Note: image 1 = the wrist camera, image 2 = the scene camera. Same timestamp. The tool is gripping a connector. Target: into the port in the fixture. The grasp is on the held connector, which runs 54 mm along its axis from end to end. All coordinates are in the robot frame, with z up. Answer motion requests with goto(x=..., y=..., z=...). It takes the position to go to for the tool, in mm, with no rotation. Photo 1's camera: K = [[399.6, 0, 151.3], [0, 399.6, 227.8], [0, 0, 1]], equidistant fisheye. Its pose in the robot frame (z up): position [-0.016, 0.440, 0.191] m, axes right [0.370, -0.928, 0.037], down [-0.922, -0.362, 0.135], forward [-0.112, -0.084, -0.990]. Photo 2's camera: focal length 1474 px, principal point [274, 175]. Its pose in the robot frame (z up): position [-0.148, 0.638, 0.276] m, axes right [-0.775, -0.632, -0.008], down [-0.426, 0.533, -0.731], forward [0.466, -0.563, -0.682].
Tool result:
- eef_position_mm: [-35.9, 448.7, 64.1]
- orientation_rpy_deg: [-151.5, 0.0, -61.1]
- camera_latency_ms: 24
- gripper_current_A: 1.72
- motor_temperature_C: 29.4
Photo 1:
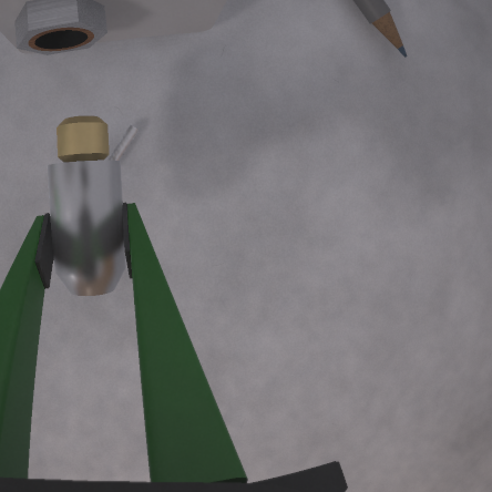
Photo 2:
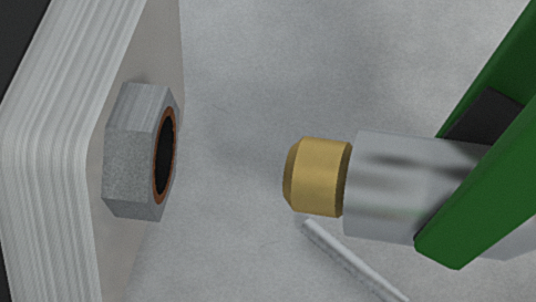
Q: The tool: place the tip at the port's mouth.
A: goto(x=-14.9, y=464.1, z=67.9)
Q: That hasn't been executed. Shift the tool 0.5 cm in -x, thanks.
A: goto(x=-40.9, y=448.7, z=64.1)
